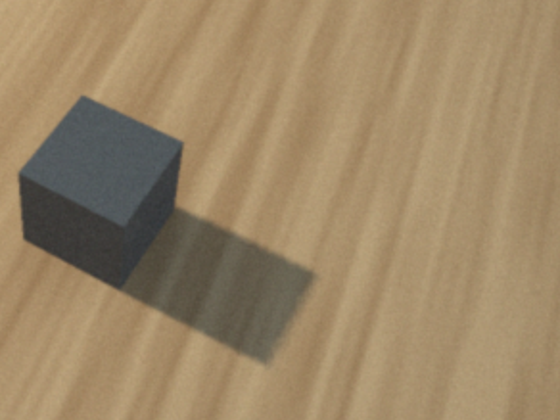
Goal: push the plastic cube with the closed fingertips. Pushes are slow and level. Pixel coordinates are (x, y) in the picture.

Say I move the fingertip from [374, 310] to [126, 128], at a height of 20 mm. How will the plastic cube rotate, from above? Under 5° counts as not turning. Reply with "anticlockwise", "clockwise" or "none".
anticlockwise
